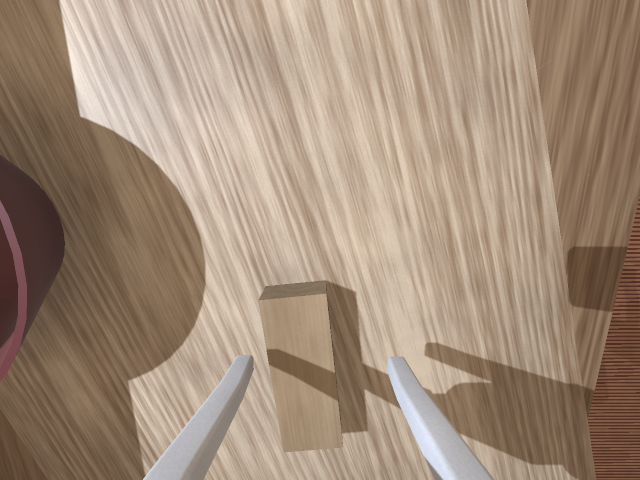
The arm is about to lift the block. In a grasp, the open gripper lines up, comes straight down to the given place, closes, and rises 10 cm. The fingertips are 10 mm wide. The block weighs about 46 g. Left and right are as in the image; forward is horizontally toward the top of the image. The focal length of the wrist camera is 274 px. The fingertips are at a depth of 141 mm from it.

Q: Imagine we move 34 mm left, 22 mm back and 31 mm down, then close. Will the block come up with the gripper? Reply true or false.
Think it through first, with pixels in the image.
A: Open fingertips: (213, 362) and (320, 363)
Their height above the table: 3 mm
Way in: a finger hits the block at (322, 389).
Answer: false
